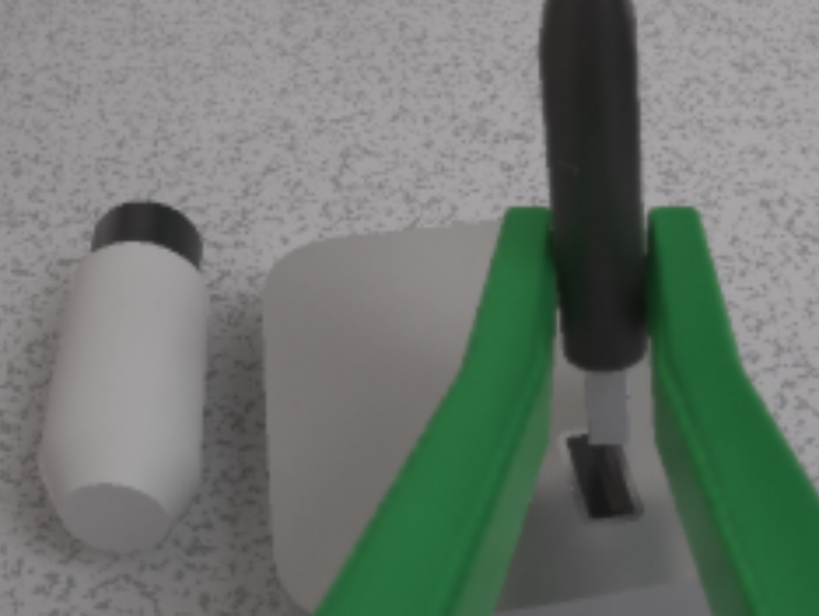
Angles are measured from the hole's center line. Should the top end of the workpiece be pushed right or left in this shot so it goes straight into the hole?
Right.
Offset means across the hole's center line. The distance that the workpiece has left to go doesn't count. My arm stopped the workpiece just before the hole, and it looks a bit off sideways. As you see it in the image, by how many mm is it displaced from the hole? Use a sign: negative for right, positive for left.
-1 mm
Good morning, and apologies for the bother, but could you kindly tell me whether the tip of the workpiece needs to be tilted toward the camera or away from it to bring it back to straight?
Away
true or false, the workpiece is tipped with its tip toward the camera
true
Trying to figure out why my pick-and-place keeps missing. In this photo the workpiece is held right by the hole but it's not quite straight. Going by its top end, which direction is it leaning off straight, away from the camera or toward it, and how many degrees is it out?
Away from the camera, 2°
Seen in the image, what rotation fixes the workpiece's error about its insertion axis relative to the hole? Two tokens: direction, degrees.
anticlockwise 14
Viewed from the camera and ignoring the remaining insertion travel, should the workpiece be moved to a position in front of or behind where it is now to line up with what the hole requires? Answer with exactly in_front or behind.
in_front
